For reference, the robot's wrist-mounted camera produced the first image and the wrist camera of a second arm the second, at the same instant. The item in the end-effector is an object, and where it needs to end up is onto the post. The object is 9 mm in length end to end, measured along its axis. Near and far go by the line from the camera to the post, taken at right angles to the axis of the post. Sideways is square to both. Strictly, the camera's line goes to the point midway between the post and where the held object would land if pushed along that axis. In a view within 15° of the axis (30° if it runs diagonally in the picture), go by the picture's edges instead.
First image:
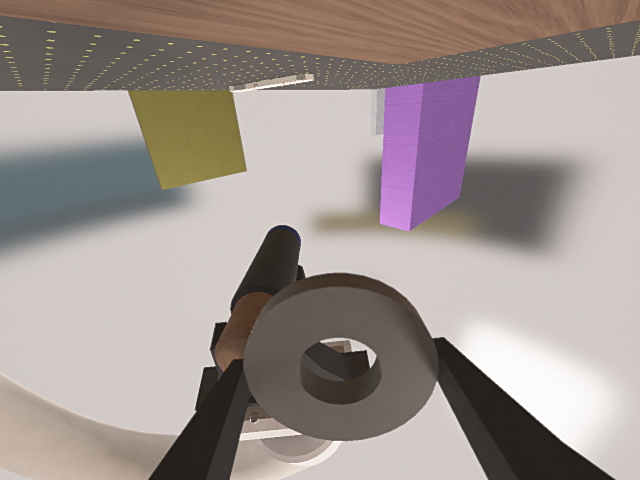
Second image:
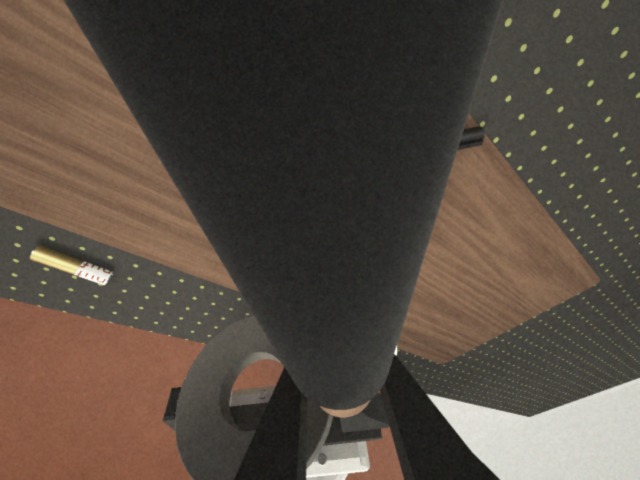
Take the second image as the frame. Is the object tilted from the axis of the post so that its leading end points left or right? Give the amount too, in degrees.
4° left
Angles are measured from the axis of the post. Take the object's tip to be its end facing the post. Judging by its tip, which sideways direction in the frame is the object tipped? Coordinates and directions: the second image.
Left
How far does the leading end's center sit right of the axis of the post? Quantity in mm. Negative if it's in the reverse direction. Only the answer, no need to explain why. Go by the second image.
-27.2
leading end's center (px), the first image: (338, 351)
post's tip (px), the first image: (245, 360)
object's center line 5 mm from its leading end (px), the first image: (338, 362)
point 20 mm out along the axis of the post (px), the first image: (227, 415)
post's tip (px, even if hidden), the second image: (341, 380)
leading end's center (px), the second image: (253, 388)
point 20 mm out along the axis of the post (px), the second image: (343, 394)
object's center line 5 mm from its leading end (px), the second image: (257, 391)
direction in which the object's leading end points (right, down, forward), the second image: [-0.16, -0.65, -0.74]
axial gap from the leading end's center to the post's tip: 2.1 mm
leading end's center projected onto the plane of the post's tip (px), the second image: (251, 386)
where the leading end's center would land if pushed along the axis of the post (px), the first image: (337, 346)
